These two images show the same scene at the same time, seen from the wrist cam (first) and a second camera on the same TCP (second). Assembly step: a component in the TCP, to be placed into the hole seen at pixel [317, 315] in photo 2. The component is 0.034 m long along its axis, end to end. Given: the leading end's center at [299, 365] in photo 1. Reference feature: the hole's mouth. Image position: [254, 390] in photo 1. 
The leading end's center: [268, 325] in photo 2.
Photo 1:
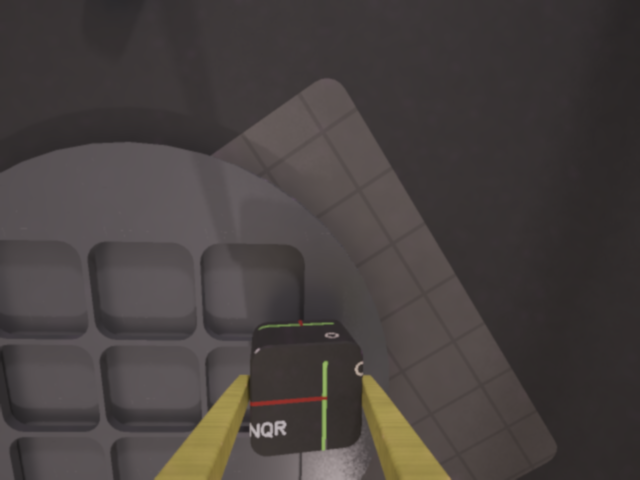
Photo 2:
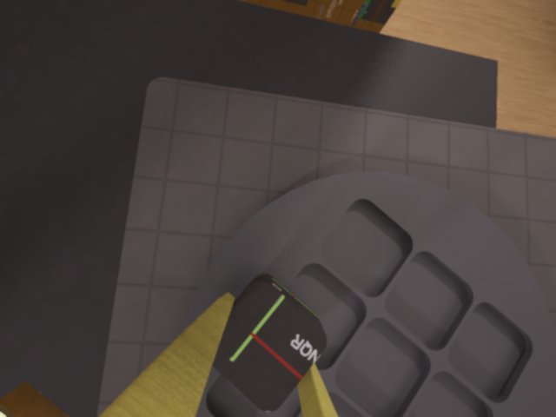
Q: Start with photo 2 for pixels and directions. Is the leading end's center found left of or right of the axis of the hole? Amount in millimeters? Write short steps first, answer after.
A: Leading end at [268, 325], hole at [317, 315]
Gap along the axis ≈ 12.4 mm
Pushed straight in, it lands at [266, 320]
Its miss has a component of 51.9 px left
Scale that way ≈ 1.4 px/mm
Offset = 51.9 / 1.4 = 37.1 mm
Answer: left, 37.1 mm
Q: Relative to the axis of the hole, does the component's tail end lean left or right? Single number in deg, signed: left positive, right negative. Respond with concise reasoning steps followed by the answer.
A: Leading end at [268, 325]
30 mm back along its center line: [264, 341]
If it were straight, that would be at [274, 341]
The difference has a component of 10.2 px left
At about 1.83 px/mm, that's 10.2 / 1.83 = 5.6 mm
Its tail end leans asin(5.6 / 30) = 11° that way, so its leading end points right
Answer: 11
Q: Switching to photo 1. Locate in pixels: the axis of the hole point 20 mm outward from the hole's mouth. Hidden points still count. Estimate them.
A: [248, 414]
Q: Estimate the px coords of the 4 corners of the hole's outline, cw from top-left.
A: [204, 346], [303, 347], [302, 432], [208, 432]
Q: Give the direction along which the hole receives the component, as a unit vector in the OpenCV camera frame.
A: [-0.02, -0.19, 0.98]
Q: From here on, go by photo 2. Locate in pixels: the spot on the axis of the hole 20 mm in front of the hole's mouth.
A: [327, 323]
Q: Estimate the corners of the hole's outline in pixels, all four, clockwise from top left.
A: [311, 256], [372, 308], [324, 377], [259, 323]
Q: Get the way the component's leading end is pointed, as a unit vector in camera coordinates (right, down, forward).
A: [0.05, 0.12, 0.99]
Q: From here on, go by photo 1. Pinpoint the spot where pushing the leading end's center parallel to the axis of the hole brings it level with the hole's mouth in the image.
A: [300, 353]
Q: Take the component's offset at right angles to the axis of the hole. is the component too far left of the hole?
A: no
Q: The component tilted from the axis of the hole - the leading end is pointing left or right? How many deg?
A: left, 7°
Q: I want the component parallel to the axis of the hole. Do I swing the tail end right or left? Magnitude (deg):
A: left, 7°
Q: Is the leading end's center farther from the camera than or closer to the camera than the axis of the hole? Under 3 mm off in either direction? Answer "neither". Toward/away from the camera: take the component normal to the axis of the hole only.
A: closer
